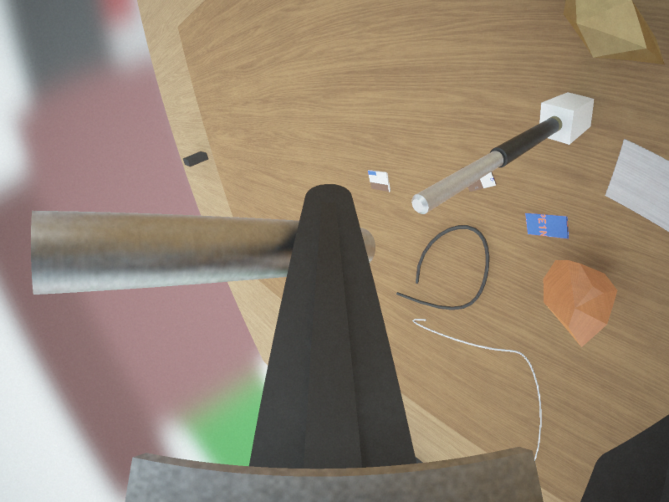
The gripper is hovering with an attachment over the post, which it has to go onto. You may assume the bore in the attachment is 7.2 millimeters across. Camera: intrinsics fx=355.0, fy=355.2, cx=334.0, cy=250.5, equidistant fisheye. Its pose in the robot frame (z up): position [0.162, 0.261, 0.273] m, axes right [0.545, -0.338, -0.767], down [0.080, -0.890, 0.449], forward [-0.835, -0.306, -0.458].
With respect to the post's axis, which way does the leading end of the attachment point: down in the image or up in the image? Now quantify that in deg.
18° down

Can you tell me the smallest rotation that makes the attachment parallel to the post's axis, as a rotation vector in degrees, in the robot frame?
[26, -15, 0]

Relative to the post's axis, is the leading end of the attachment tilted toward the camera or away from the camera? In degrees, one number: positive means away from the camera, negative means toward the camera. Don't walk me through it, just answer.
25

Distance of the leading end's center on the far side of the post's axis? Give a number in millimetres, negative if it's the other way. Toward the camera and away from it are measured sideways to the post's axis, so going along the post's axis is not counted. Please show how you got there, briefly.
Leading end at [360, 247], post at [417, 205]
Gap along the axis ≈ 24.9 mm
Pushed straight on, it lands at [416, 213]
Its miss has a component of 4.7 px away from the camera
Scale that way ≈ 2.08 px/mm
Offset = 4.7 / 2.08 = 2.3 mm
=> 2.3

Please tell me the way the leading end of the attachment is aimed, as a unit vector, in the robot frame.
[-0.25, -0.44, -0.86]

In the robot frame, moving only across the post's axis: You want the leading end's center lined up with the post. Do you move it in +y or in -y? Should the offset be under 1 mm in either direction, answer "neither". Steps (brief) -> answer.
Move down in the image ≈ -1.8 mm, along [0.36, -0.93, 0.00]
Move away from the camera ≈ -2.2 mm, along [-0.93, -0.36, 0.00]
y: -1.8 × -0.93 + -2.2 × -0.36 = 2.5 mm
=> +y

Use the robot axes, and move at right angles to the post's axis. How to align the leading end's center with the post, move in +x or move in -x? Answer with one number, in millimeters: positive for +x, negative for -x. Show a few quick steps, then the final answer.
Move down in the image ≈ -1.8 mm, along [0.36, -0.93, 0.00]
Move away from the camera ≈ -2.2 mm, along [-0.93, -0.36, 0.00]
x: -1.8 × 0.36 + -2.2 × -0.93 = 1.4 mm
=> 1.4
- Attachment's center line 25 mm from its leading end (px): [293, 248]
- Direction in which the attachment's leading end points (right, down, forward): [0.67, -0.02, 0.74]
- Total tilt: 31°
